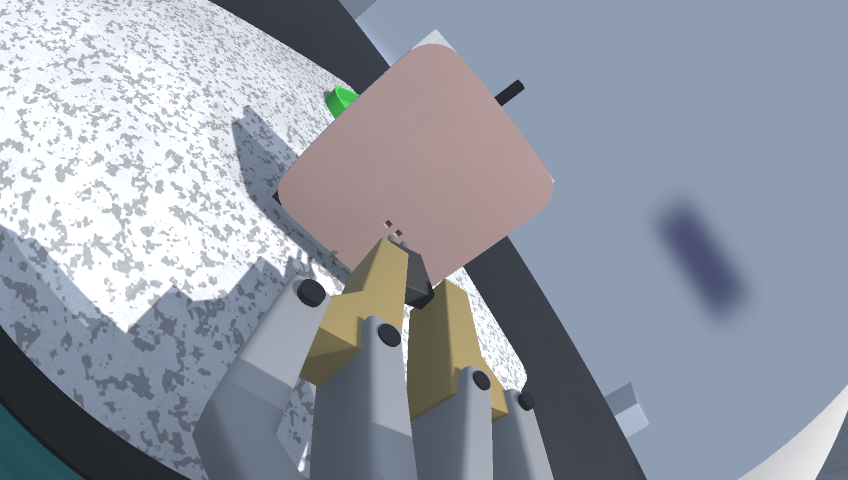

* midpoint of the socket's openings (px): (392,228)
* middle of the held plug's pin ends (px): (396,239)
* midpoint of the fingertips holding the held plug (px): (409,285)
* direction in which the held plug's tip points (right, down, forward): [-0.24, -0.56, 0.79]
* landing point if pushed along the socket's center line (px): (399,223)
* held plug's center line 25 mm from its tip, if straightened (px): (389,289)
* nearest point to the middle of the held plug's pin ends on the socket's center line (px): (390,245)
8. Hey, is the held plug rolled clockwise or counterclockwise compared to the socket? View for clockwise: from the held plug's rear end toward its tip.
counterclockwise
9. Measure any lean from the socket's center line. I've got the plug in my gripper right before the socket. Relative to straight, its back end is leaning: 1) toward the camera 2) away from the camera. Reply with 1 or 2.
2
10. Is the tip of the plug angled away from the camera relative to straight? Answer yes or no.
no
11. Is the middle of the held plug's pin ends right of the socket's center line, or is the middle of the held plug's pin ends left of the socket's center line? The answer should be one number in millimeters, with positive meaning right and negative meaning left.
1.9
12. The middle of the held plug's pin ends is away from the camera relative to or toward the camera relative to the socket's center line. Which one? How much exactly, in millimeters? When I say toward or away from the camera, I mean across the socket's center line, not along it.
toward, 2.5 mm
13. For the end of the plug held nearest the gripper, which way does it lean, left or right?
right
